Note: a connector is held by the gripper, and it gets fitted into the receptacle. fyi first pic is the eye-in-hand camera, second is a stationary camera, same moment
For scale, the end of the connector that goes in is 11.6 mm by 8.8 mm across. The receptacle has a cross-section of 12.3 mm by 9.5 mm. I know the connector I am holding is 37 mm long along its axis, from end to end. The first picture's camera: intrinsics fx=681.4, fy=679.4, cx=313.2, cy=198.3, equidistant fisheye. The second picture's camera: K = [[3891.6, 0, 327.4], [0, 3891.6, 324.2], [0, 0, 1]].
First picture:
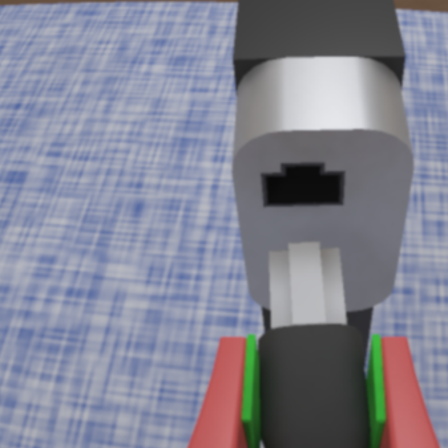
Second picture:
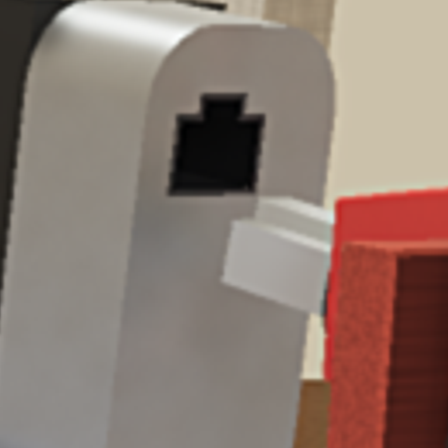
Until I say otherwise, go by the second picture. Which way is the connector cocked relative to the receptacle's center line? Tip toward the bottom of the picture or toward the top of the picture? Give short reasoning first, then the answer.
Tip at [262, 248]
10 mm back along its center line: [334, 273]
If it were straight, that would be at [333, 267]
The difference has a component of 6.4 px toward the bottom of the picture
At about 9.77 px/mm, that's 6.4 / 9.77 = 0.7 mm
Its tail end leans asin(0.7 / 10) = 4° that way, so its tip points toward the top of the picture
Final answer: up
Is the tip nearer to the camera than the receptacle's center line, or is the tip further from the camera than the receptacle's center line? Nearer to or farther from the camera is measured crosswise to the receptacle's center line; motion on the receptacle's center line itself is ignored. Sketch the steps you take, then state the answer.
The second picture: tip at [262, 248], receptacle at [216, 154]
The first picture: tip at [304, 258], receptacle at [303, 189]
Let g be the gap along the axis, d the offset away from the second picture's camera, and s the offset downward in the second picture
s ≈ 8.4 mm
In the second picture it looks 6.8 mm out along the axis: 0.74 g + 0.67 d - 0.01 s = 6.8
In the first picture it looks -0.2 mm across the axis (right is positive): 0.98 d - 0.18 s = -0.2
Solving: g = 8.1 mm, d = 1.3 mm
Final answer: further
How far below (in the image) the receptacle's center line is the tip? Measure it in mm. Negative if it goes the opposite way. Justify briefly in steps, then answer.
Tip at [262, 248], receptacle at [216, 154]
Gap along the axis ≈ 8.1 mm
Pushed straight in, it lands at [206, 234]
Its miss has a component of 80.1 px toward the bottom of the picture
Scale that way ≈ 9.51 px/mm
Offset = 80.1 / 9.51 = 8.4 mm
Final answer: 8.4
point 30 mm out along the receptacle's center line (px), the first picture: [308, 351]
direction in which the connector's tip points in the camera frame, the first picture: [-0.06, -0.81, 0.58]
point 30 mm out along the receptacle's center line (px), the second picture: [433, 205]
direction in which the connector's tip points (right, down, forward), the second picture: [-0.75, -0.27, 0.60]
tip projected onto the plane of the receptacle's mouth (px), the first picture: [303, 220]
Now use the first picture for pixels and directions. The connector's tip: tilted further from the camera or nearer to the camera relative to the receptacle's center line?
nearer
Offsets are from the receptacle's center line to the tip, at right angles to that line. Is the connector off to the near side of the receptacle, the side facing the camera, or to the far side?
far
